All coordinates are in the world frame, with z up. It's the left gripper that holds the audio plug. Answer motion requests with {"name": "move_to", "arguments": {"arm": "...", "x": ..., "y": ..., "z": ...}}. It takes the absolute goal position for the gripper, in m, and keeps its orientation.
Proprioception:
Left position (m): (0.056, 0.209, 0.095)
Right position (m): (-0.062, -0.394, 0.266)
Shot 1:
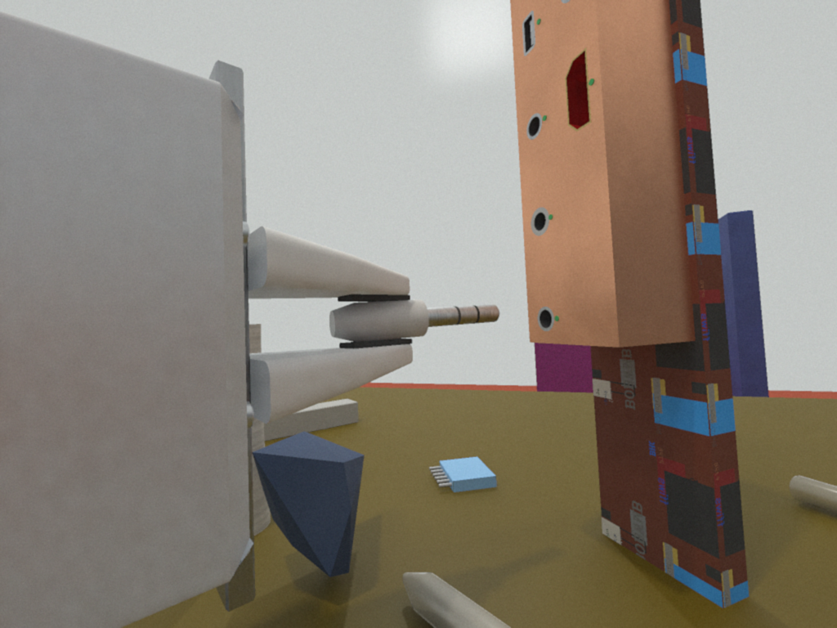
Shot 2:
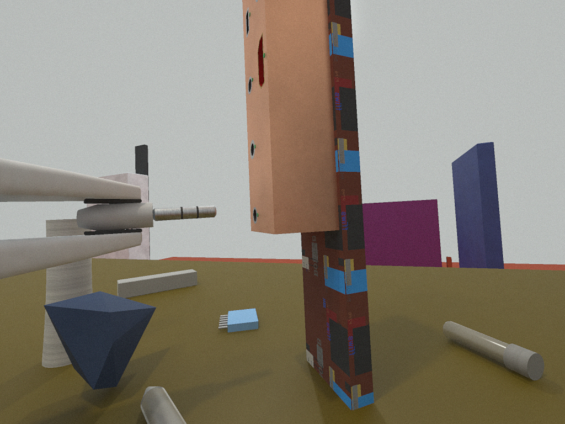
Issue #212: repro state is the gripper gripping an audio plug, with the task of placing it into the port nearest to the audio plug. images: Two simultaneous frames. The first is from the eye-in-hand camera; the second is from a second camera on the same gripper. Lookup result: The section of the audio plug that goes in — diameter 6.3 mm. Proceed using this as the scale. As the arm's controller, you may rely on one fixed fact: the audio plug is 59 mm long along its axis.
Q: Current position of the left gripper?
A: (0.056, 0.209, 0.095)
